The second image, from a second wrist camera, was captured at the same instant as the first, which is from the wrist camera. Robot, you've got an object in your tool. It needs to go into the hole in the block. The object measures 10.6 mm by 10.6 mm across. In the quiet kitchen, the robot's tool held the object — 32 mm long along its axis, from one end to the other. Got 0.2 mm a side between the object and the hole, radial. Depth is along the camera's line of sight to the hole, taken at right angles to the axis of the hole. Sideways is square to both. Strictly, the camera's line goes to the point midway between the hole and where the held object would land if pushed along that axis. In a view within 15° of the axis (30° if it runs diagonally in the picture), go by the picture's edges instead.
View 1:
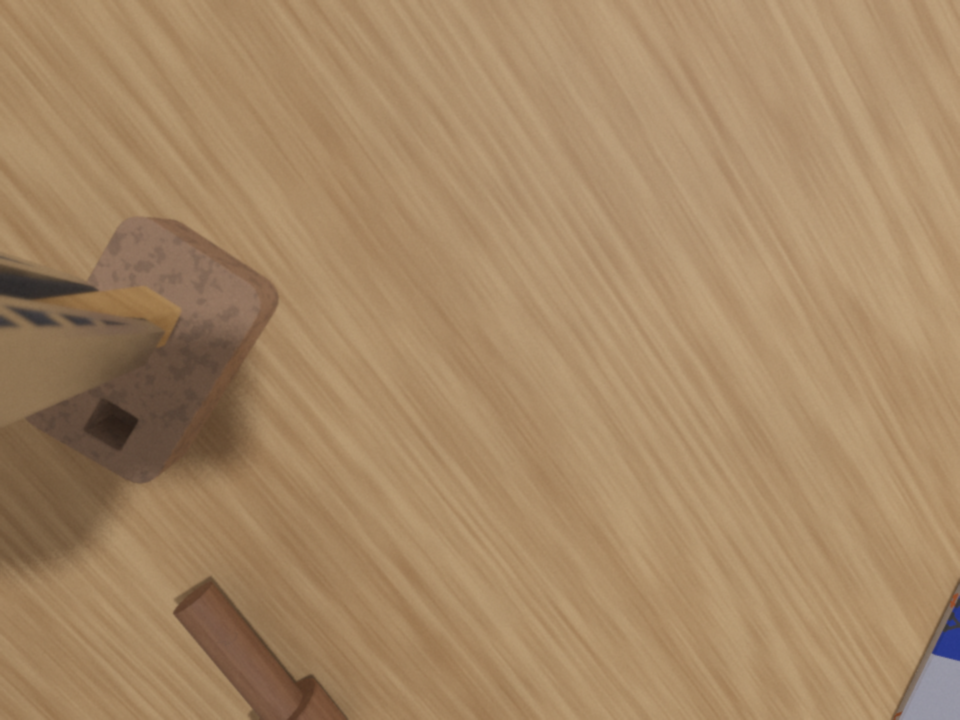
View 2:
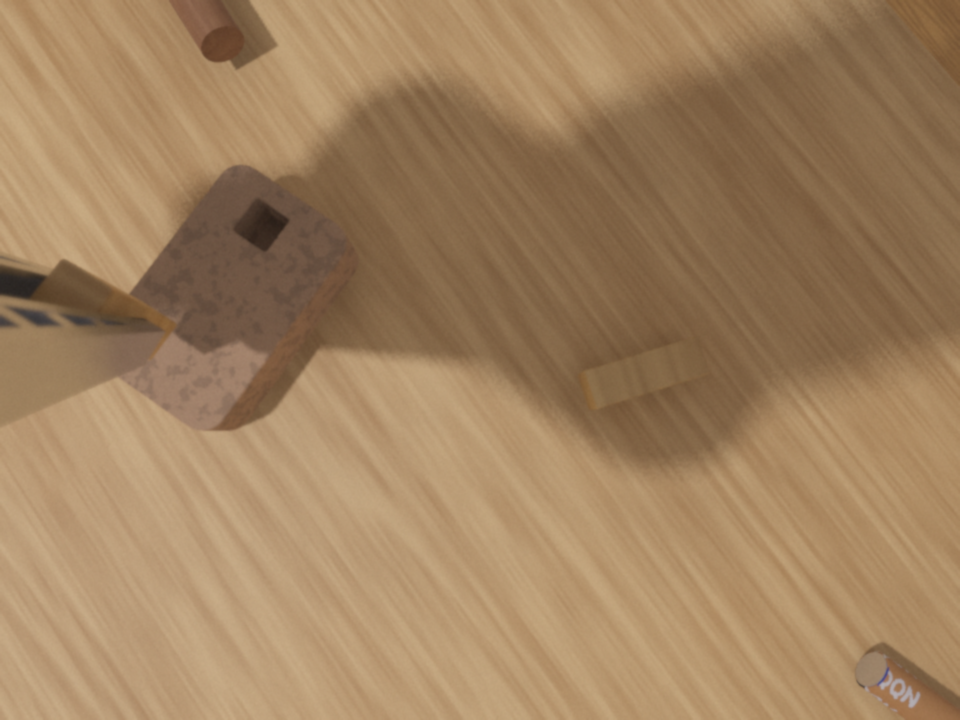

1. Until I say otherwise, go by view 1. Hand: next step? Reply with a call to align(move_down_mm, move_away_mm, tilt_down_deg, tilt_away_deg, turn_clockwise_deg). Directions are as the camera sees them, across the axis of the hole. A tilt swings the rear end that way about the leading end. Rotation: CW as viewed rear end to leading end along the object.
align(20.6, 30.5, 2, -7, 2)
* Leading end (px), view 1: (153, 316)
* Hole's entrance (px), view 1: (110, 425)
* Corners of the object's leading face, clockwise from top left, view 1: (142, 284), (182, 309), (163, 347), (124, 322)
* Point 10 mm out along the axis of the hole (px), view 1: (86, 437)
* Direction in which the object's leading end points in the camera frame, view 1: [0.08, -0.21, 0.97]
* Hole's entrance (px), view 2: (260, 224)
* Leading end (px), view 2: (144, 330)
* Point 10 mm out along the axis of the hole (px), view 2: (246, 210)
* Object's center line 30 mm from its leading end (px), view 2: (75, 299)
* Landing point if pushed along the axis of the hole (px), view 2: (173, 339)
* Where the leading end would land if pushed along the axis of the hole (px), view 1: (180, 309)
